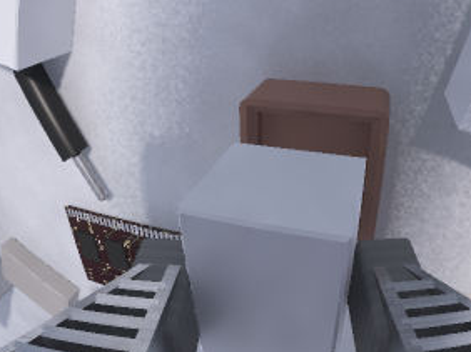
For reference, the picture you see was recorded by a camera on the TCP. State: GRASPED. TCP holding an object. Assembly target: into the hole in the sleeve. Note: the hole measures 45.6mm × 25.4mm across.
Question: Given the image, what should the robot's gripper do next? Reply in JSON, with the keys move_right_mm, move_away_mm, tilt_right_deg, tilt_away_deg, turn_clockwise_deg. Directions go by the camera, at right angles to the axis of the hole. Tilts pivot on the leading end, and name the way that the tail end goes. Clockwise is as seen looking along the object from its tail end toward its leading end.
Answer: {"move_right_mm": -0.2, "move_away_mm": 0.0, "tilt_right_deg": 1, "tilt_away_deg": 0, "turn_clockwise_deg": 0}
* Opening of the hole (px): (308, 209)
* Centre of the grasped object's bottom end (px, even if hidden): (295, 245)
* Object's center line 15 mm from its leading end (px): (276, 294)
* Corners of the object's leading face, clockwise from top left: (238, 144), (363, 159), (341, 321), (246, 303)
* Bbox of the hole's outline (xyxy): [254, 114, 371, 286]
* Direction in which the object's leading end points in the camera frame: [0.27, -0.35, 0.90]
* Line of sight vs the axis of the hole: 35°
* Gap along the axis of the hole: 14 mm
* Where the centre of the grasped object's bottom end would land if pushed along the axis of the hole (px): (308, 209)
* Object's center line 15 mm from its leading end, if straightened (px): (277, 294)
